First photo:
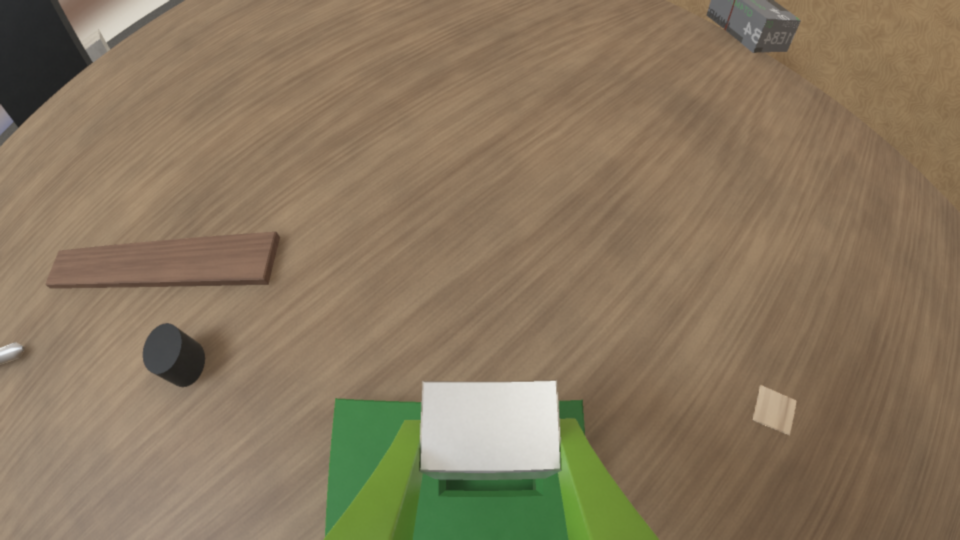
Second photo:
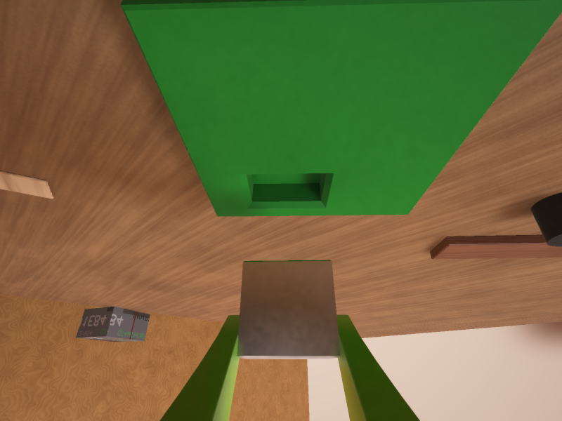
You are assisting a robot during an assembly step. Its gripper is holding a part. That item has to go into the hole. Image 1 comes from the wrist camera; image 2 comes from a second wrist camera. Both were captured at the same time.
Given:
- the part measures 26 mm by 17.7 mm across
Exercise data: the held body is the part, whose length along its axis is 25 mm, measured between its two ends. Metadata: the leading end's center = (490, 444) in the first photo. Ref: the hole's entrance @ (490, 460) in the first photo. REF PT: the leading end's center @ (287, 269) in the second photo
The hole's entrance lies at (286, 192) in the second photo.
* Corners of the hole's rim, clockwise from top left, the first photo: (446, 429), (534, 429), (536, 489), (445, 490)
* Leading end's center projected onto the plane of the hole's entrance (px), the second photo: (286, 194)
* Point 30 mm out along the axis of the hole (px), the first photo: (490, 449)
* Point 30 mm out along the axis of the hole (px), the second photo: (287, 273)
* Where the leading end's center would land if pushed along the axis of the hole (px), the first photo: (490, 455)
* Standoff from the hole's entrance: 28 mm
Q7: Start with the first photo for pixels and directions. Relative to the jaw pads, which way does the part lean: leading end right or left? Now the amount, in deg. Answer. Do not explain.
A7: 0°
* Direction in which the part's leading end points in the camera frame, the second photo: [0.00, -0.88, 0.48]
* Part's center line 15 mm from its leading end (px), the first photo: (490, 434)
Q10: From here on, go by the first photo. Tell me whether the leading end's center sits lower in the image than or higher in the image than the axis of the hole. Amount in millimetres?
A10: 2 mm higher
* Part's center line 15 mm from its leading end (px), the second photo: (288, 318)
